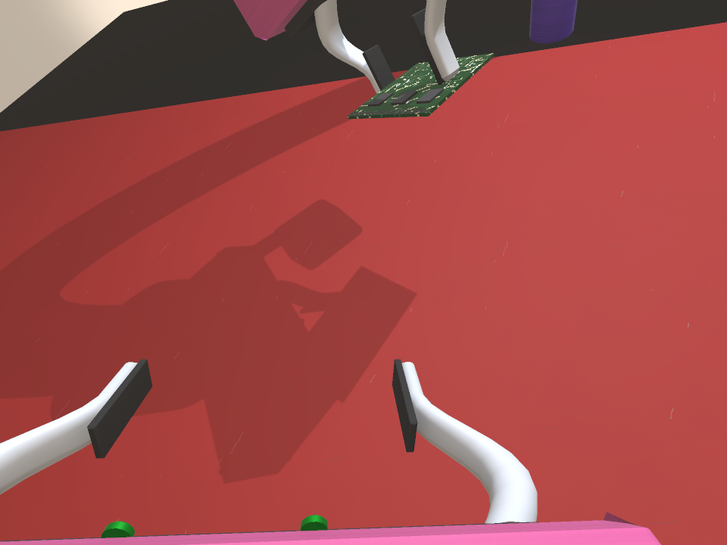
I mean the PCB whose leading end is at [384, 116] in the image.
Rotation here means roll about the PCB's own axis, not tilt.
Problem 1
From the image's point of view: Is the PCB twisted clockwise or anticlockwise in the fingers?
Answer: Clockwise
